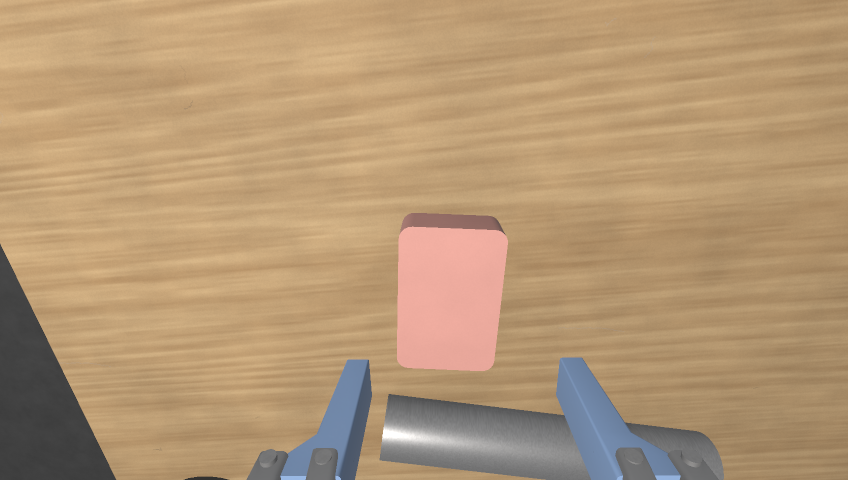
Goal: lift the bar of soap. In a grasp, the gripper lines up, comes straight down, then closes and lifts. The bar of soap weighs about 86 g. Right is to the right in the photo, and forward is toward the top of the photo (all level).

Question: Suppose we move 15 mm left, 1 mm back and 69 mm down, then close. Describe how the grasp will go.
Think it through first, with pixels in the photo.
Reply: Open fingertips: [361, 295] and [491, 294]
Their height above the table: 12 mm
Way in: a finger hits the bar of soap at [495, 290].
Answer: A finger hits the bar of soap on the way in.

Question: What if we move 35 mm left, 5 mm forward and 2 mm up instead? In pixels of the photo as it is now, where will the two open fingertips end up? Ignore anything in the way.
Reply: [278, 369] and [468, 367]

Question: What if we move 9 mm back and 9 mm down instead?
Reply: [374, 380] and [548, 379]

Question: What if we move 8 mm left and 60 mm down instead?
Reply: [372, 302] and [508, 301]
